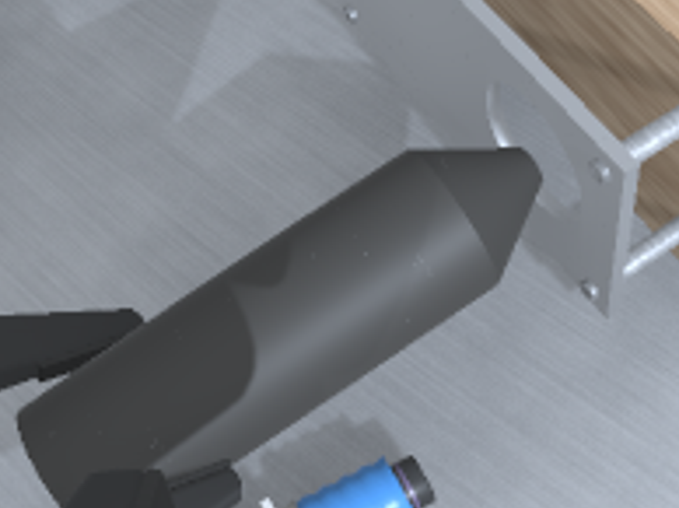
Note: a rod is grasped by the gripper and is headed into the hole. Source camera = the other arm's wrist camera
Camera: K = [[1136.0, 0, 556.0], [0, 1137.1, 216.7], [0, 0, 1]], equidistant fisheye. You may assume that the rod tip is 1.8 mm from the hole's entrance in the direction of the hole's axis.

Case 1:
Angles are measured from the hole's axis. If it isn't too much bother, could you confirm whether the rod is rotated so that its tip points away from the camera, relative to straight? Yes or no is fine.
No
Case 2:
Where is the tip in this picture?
(531,164)
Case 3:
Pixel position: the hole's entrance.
(532,153)
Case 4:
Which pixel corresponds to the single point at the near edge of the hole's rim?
(557,137)
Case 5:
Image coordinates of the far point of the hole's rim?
(510,166)
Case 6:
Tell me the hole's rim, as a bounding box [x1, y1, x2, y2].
[486, 82, 581, 222]
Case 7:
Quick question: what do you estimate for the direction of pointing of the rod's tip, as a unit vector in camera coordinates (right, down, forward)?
[0.81, -0.55, 0.22]
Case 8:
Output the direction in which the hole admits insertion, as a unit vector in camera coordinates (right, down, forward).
[0.80, -0.51, 0.33]
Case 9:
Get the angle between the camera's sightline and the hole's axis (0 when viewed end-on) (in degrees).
70°
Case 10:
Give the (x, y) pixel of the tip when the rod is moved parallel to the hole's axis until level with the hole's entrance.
(539,160)
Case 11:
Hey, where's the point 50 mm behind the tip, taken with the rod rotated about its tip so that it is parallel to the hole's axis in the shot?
(311,301)
